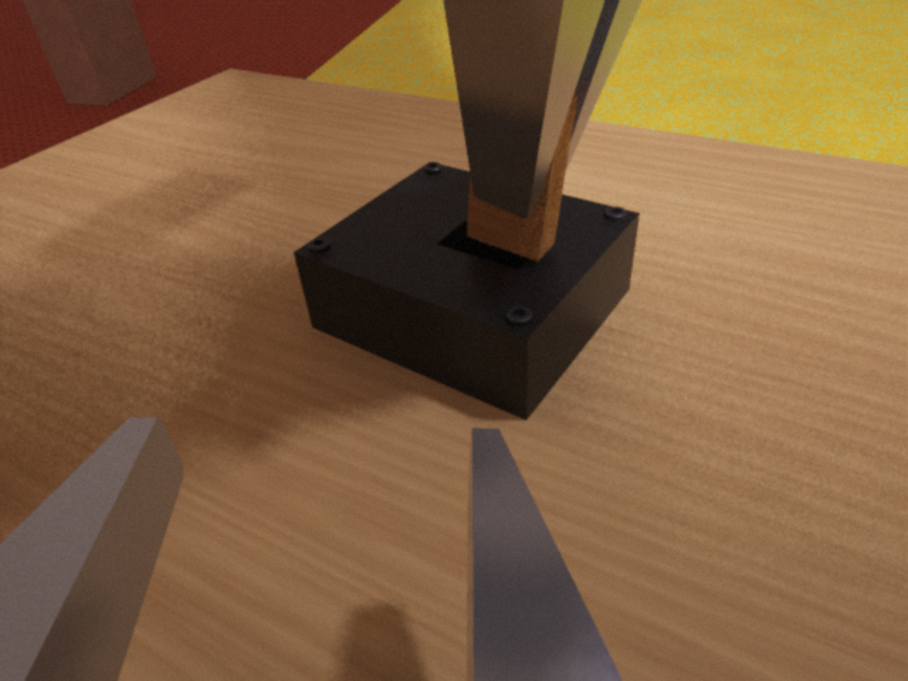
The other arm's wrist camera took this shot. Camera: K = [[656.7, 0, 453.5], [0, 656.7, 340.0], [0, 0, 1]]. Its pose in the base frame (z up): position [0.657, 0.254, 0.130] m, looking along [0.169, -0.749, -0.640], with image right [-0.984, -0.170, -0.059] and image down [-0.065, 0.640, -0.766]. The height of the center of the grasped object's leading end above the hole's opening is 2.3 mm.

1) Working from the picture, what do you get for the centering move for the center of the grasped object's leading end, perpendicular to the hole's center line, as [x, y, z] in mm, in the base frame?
[6.0, -2.4, 0.0]
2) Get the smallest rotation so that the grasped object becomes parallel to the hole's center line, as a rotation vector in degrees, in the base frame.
[1, 6, 0]
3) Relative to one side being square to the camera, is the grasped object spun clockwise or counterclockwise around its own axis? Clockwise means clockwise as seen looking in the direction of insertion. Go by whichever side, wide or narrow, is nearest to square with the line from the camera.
Clockwise
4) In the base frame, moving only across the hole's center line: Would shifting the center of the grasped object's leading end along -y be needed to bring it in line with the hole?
Yes
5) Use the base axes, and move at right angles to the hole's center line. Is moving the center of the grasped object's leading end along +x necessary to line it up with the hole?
Yes
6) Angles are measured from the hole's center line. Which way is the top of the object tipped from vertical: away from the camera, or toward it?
toward
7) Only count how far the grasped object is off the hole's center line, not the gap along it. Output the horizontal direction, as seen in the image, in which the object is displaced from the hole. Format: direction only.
right
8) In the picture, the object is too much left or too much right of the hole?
Too much right
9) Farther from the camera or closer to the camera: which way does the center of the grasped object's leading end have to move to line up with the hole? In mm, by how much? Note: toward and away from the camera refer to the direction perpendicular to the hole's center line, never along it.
3.1 mm farther
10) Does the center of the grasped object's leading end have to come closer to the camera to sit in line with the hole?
No
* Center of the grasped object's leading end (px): (510, 242)
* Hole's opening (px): (490, 243)
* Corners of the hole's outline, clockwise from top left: (435, 244), (465, 220), (545, 243), (518, 270)
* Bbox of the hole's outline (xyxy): [435, 220, 545, 270]
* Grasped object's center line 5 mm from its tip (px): (511, 227)
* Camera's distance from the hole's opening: 19.2 cm
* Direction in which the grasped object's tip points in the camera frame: [-0.03, 0.74, 0.67]
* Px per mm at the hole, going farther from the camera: 1.8
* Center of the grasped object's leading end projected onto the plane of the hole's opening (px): (510, 249)
